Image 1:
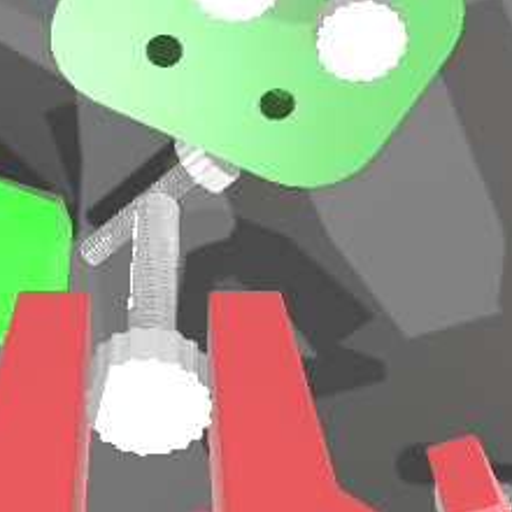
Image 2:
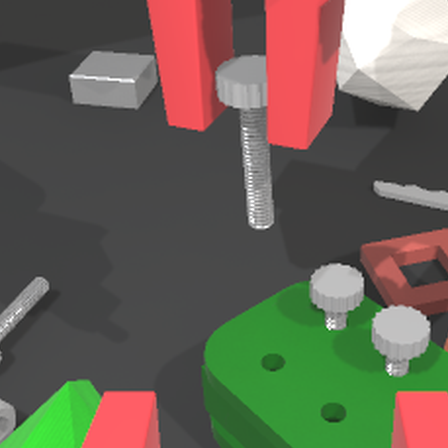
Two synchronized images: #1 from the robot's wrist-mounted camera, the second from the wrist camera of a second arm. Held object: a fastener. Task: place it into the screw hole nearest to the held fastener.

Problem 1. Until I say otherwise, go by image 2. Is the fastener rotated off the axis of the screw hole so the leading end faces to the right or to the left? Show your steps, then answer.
Leading end at (261, 222)
30 mm back along its center line: (250, 77)
If it were straight, that would be at (256, 78)
The difference has a component of 5.2 px to the left
At about 5.86 px/mm, that's 5.2 / 5.86 = 0.9 mm
Its back end leans asin(0.9 / 30) = 2° that way, so its leading end points to the right
Final answer: right

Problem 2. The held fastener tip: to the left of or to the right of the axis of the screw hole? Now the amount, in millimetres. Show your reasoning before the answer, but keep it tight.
Leading end at (261, 222), screw hole at (273, 362)
Gap along the axis ≈ 38.0 mm
Pushed straight in, it lands at (266, 363)
Its miss has a component of 6.8 px to the left
Scale that way ≈ 4.56 px/mm
Offset = 6.8 / 4.56 = 1.5 mm
Final answer: left, 1.5 mm
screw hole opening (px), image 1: (164, 51)
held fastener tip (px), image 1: (157, 208)
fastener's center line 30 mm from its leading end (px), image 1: (148, 396)
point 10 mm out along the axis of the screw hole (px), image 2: (272, 328)
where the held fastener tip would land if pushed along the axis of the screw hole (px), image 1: (155, 56)
